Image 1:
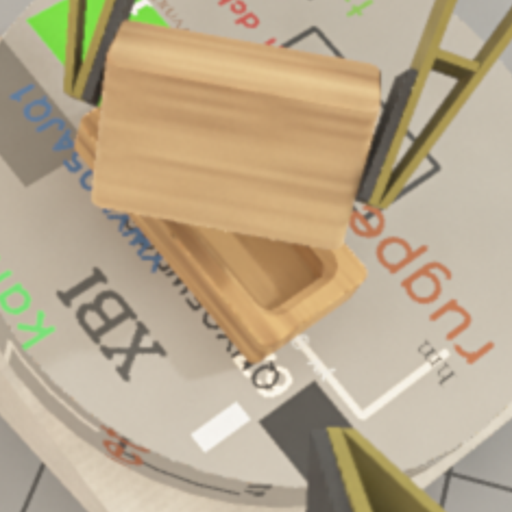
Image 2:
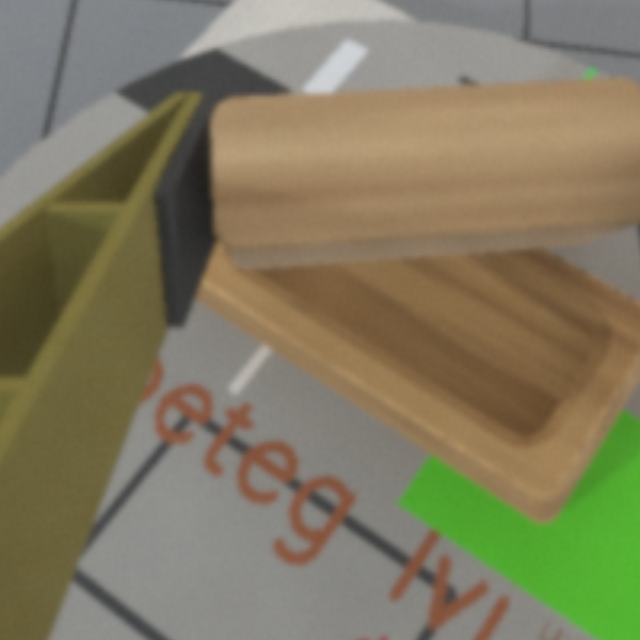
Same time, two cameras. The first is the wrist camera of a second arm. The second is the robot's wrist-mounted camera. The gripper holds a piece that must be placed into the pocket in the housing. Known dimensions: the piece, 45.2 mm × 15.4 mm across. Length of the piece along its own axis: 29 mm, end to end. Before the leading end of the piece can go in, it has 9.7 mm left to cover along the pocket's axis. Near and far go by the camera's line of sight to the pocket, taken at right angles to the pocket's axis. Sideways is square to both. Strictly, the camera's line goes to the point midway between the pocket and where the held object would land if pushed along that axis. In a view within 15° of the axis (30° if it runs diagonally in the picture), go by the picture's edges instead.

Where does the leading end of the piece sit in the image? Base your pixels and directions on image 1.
[219, 204]
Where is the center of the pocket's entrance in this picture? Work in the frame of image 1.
[224, 196]
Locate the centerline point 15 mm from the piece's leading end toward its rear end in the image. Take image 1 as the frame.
[232, 135]
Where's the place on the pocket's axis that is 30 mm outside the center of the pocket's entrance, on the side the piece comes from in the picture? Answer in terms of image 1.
[265, 113]
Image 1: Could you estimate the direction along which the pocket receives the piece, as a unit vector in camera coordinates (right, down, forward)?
[-0.18, 0.38, 0.91]
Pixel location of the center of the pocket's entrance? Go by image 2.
[412, 287]
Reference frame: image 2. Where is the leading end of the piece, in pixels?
[415, 193]
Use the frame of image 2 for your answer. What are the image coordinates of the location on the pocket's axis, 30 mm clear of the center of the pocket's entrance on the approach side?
[387, 162]
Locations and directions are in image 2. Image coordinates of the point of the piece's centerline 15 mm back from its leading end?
[426, 178]
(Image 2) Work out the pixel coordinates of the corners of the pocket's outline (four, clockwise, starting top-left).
[309, 156], [604, 327], [532, 439], [229, 249]
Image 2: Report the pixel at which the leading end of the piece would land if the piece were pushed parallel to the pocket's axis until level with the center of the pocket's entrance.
[421, 231]
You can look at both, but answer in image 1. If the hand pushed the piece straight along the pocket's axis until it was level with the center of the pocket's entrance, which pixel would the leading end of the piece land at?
[207, 228]
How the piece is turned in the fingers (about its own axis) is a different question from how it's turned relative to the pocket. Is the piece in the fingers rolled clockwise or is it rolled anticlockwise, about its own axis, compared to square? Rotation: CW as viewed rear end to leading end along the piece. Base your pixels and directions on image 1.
Anticlockwise
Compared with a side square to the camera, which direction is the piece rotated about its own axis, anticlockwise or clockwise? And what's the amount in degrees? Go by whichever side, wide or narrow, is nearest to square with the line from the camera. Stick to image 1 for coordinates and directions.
0°
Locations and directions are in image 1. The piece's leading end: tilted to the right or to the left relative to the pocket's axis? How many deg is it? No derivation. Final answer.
13° right
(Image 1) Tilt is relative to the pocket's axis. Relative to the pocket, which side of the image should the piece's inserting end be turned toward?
Left
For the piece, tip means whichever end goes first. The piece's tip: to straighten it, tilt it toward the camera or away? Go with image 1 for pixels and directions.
Away, by 22°.
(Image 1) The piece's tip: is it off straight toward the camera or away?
Toward, by 22°.
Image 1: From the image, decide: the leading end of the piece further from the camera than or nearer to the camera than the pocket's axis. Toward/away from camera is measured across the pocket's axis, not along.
Nearer
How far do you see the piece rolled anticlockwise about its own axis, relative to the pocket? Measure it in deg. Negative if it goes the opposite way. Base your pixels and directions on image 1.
39
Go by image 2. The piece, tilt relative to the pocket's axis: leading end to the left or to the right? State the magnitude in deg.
5° left
